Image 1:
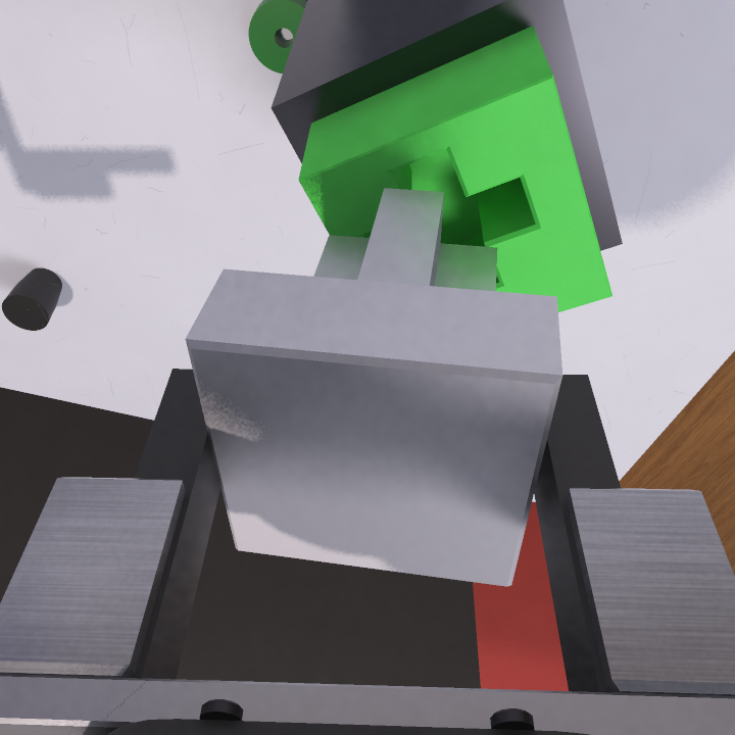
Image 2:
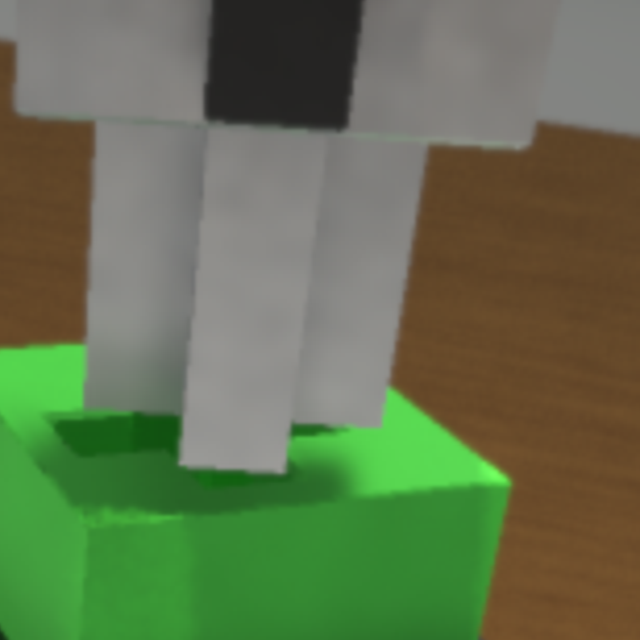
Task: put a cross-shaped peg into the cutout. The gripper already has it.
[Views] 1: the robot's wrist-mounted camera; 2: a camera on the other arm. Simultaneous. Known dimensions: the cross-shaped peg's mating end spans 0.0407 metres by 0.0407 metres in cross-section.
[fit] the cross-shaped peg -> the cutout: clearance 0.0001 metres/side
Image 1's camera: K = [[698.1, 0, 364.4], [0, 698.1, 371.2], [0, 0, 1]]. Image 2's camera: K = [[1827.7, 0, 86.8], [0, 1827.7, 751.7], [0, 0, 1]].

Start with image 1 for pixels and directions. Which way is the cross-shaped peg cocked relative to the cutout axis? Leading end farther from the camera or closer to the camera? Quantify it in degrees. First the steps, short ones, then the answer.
Leading end at (411, 265)
50 mm back along its center line: (382, 407)
If it were straight, that would be at (412, 412)
The difference has a component of 4.8 px closer to the camera
At about 3.55 px/mm, that's 4.8 / 3.55 = 1.4 mm
Its tail end leans asin(1.4 / 50) = 2° that way, so its leading end points farther from the camera
Answer: 2° farther
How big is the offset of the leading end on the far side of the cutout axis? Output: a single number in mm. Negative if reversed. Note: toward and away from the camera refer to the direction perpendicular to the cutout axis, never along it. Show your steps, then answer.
Image 1: leading end at (411, 265), cutout at (448, 232)
Image 2: leading end at (231, 394), cutout at (195, 422)
Let g be the gap along the axis, d the offset away from image 1's camera, and s the offset to the right in image 1
s ≈ -9.7 mm
In image 1 it looks 7.0 mm out along the axis: 0.53 g + 0.84 d + 0.04 s = 7.0
In image 2 it looks 4.4 mm out along the axis: 0.92 g + 0.05 d + 0.38 s = 4.4
Solving: g = 8.6 mm, d = 3.4 mm
Answer: 3.4
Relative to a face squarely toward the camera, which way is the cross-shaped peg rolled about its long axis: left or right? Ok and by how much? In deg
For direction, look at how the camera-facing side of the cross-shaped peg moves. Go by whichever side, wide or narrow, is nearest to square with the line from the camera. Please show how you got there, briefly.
Across its leading end, its midline runs from (330, 258) to (494, 271)
Square to the camera, that would run from (330, 249) to (492, 280)
So it's rolled about 8° left
Answer: 8° left
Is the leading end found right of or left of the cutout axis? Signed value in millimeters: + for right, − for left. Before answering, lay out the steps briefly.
Leading end at (411, 265), cutout at (448, 232)
Gap along the axis ≈ 8.5 mm
Pushed straight in, it lands at (410, 246)
Its miss has a component of 38.3 px left
Scale that way ≈ 3.96 px/mm
Offset = 38.3 / 3.96 = 9.7 mm
Answer: -9.7
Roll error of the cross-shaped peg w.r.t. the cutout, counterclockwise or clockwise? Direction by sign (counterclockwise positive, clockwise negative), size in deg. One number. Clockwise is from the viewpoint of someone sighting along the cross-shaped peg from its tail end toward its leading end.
-24
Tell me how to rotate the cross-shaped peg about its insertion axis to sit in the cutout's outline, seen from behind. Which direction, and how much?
Counterclockwise, 24 degrees
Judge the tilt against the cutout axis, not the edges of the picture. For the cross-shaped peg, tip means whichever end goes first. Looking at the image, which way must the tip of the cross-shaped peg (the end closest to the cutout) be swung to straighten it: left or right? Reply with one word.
left
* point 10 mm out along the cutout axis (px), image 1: (450, 254)
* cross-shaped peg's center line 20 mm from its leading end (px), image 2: (246, 258)
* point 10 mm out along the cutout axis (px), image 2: (202, 357)
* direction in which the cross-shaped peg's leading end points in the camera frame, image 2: [-0.04, 0.77, 0.64]
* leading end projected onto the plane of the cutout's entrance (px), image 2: (225, 450)
